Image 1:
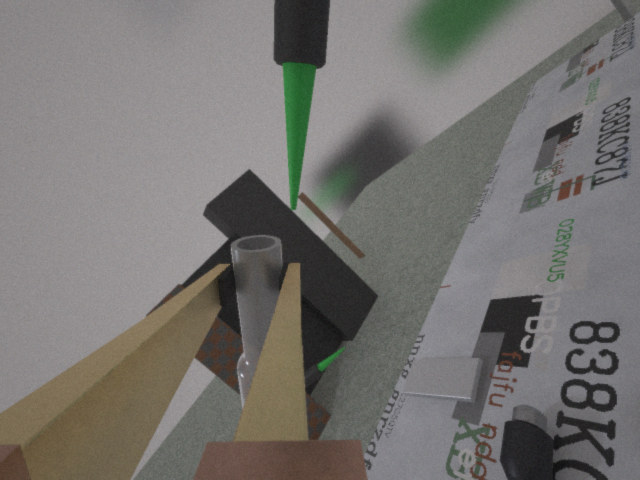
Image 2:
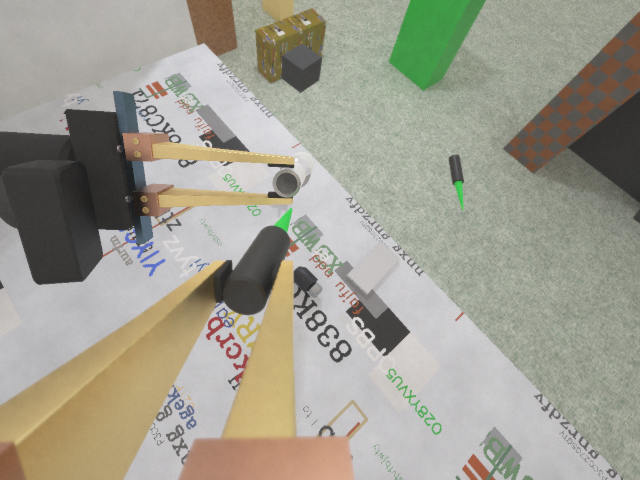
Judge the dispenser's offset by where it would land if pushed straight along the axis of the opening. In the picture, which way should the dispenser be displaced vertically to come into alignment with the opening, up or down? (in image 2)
Up

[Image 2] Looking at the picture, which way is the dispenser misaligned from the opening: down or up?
Down

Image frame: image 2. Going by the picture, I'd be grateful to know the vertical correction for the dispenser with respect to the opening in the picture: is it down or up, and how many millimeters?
Up, 15.4 mm

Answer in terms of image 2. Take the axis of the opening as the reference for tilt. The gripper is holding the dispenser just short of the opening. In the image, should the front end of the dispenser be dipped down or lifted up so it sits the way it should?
down

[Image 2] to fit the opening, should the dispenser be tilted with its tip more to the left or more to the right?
left

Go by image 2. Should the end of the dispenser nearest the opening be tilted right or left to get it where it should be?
left

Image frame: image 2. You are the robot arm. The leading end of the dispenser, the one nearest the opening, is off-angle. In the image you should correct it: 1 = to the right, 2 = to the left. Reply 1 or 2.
2

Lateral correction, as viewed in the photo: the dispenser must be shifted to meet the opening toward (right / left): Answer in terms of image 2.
Left
